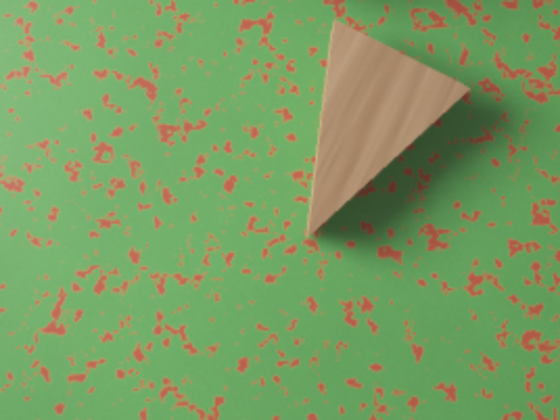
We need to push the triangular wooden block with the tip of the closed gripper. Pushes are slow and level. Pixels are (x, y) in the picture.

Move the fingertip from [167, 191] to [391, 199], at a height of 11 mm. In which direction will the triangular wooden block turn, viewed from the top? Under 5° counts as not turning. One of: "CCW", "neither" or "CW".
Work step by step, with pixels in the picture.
In the picture, it goes mostly right.
The center of mass is at [367, 118].
The push's line passes below the center of mass.
Pushing right, below the center of mass, turns it counterclockwise.
Answer: CCW
